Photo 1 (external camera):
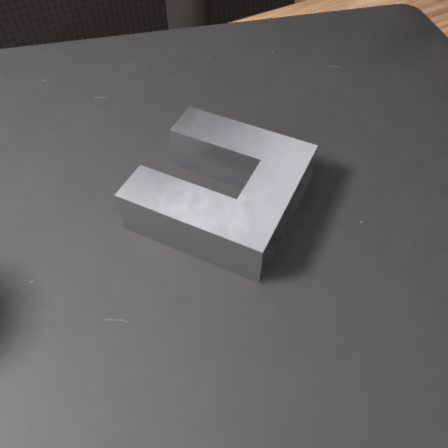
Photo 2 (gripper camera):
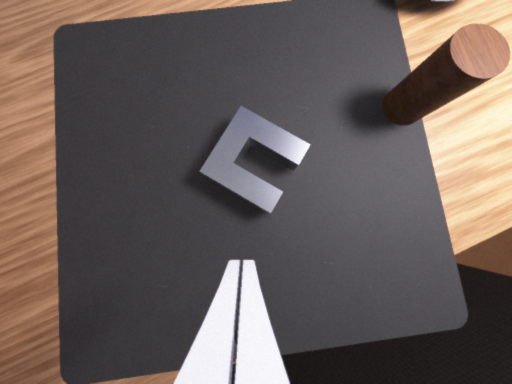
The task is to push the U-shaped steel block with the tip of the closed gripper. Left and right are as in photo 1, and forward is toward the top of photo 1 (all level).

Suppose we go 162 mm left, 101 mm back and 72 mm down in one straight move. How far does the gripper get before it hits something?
All the way
